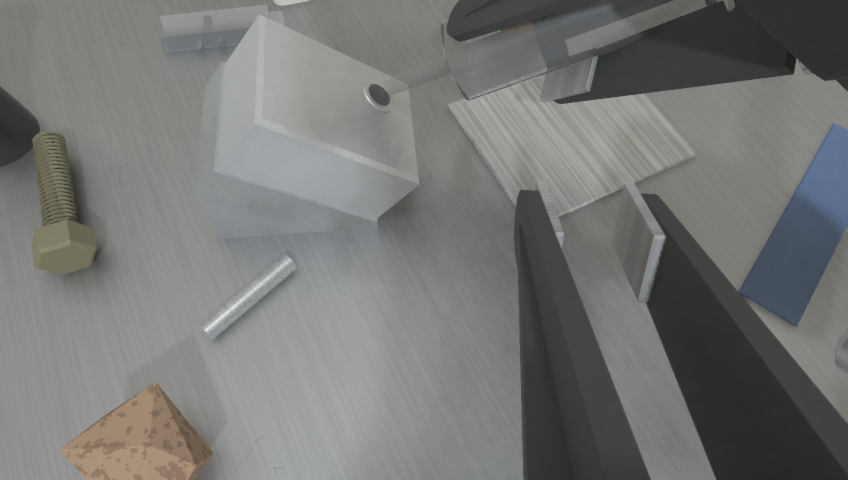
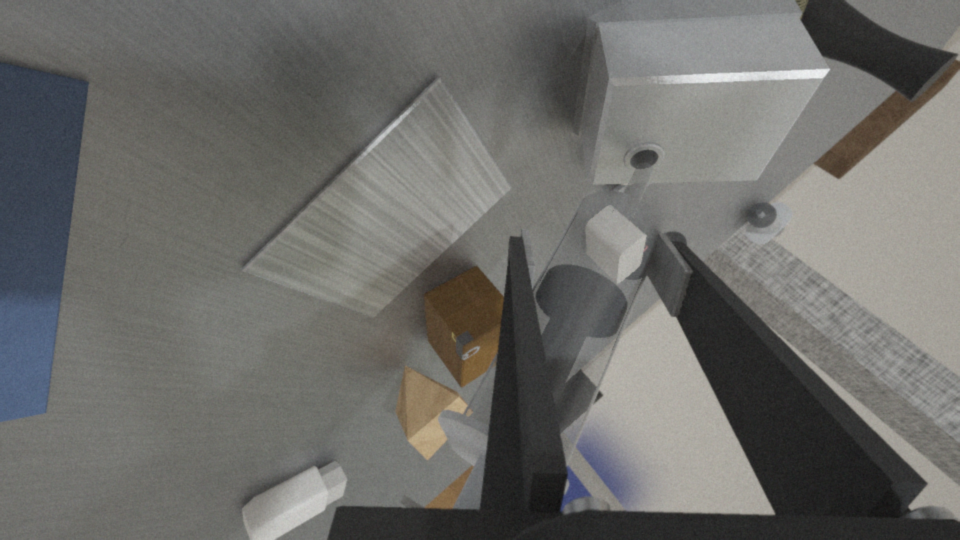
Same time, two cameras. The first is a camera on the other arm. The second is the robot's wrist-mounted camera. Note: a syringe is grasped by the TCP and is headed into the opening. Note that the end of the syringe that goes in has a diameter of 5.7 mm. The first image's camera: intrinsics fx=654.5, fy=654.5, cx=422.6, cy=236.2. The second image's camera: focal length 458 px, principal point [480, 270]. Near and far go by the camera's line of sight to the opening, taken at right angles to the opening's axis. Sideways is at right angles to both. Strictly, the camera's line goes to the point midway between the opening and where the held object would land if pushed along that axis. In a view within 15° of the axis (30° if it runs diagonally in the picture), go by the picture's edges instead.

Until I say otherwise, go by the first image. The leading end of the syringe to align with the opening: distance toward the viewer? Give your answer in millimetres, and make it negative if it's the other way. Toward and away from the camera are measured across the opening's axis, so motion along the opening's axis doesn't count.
0.2
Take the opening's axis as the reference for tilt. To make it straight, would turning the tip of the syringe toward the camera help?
No
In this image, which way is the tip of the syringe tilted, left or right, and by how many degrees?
Left, 23 degrees
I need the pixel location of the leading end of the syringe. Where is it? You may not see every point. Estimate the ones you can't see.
[387, 88]
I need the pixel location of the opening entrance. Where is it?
[379, 94]
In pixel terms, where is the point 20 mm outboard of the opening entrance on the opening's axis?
[420, 53]
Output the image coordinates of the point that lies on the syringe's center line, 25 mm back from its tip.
[464, 59]
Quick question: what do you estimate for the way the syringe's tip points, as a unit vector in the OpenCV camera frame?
[-0.91, 0.26, 0.32]
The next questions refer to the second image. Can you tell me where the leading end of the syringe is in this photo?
[645, 168]
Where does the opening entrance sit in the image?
[644, 159]
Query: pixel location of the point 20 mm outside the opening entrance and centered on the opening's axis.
[656, 213]
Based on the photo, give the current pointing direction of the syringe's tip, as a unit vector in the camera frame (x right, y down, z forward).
[0.48, -0.75, 0.45]
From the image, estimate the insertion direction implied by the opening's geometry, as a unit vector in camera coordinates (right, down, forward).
[0.02, -0.85, 0.52]
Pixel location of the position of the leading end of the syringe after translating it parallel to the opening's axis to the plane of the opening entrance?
[643, 159]
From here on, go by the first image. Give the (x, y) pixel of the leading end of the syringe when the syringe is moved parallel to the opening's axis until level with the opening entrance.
[380, 95]
